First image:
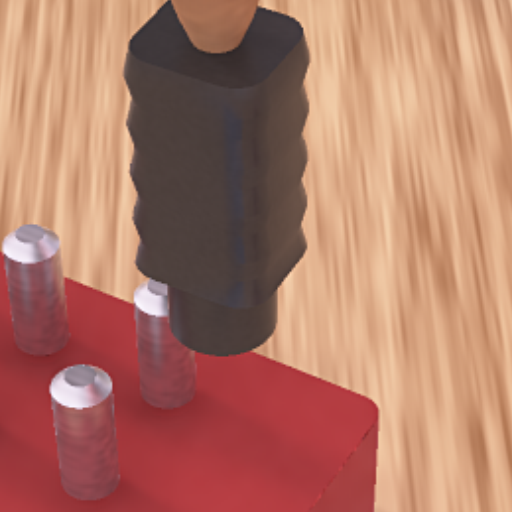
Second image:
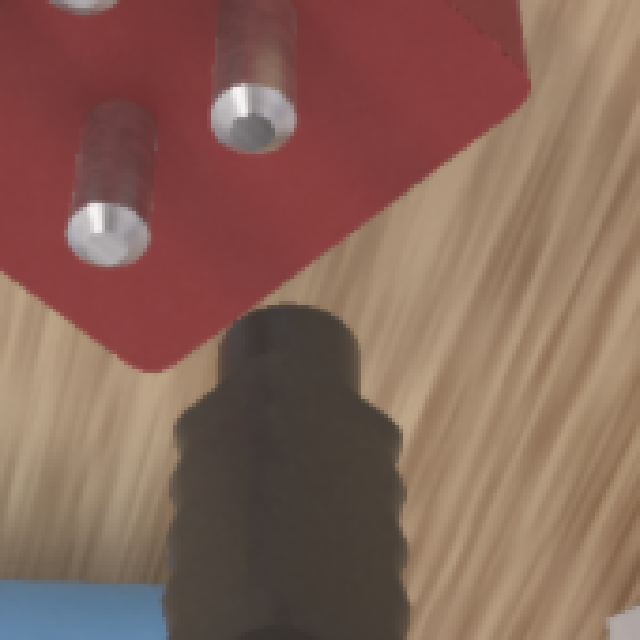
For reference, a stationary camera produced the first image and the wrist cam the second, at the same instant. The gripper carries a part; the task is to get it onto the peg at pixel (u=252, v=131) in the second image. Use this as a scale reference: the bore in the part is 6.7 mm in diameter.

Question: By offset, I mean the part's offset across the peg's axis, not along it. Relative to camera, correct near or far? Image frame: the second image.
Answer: Near
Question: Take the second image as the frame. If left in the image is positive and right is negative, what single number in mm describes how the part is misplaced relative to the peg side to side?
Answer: -3.2 mm
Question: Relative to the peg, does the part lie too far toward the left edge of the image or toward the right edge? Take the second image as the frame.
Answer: It lies too far toward the right edge.
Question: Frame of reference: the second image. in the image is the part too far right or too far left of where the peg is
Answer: too far right
